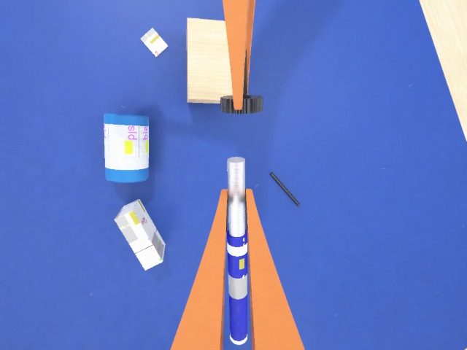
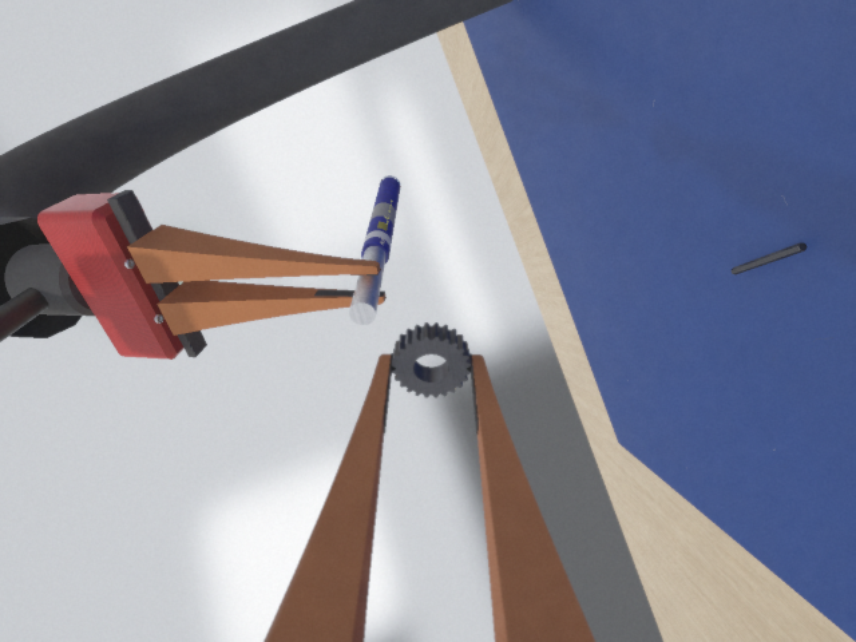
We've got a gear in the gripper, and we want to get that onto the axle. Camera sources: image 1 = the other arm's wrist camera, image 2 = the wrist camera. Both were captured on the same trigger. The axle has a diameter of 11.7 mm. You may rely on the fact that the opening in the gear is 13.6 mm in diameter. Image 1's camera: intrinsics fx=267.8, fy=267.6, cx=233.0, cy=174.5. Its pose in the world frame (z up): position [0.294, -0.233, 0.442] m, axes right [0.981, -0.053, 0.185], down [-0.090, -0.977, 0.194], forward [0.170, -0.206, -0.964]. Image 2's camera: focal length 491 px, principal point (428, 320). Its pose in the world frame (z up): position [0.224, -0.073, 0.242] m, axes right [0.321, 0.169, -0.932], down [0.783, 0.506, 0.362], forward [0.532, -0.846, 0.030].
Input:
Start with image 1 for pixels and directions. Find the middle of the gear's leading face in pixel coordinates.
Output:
(241, 110)
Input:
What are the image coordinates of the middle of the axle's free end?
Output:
(236, 159)
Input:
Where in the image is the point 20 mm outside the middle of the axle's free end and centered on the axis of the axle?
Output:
(235, 129)
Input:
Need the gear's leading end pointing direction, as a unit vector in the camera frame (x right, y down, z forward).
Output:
[0.02, 0.92, 0.38]
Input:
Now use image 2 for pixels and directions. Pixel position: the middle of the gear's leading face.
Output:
(431, 353)
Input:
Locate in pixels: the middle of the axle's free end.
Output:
(362, 314)
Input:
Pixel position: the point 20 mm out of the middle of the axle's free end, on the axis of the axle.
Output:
(356, 341)
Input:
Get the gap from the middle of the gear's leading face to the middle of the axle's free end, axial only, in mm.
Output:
27 mm
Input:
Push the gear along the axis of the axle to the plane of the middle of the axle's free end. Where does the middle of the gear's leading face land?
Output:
(431, 315)
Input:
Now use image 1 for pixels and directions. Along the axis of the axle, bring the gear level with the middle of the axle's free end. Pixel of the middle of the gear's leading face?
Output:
(241, 146)
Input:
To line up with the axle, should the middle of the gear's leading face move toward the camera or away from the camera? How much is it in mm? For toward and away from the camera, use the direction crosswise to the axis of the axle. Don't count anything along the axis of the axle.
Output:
toward, 30 mm
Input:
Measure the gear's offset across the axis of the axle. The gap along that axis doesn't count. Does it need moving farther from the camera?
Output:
No.
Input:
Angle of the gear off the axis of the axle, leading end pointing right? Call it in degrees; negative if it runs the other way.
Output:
0
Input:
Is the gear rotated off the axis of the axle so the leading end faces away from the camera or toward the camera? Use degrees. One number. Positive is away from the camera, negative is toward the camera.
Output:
0
